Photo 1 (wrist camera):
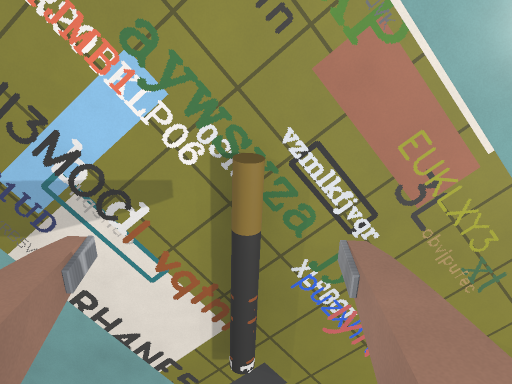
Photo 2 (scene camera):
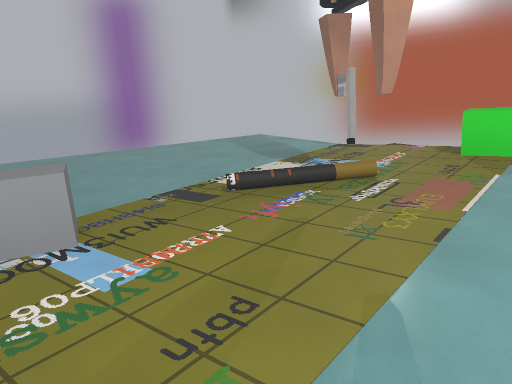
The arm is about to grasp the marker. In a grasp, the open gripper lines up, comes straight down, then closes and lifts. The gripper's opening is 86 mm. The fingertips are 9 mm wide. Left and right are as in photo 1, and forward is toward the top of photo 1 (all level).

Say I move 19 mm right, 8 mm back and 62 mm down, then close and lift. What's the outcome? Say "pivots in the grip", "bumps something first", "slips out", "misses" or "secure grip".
slips out

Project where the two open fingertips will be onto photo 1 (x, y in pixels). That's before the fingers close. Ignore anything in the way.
(181, 192) and (352, 195)

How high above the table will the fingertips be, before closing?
13 mm

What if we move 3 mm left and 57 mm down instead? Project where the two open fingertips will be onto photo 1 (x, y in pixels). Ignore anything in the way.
(134, 182) and (311, 185)

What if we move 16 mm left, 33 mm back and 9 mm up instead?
(58, 334) and (291, 338)
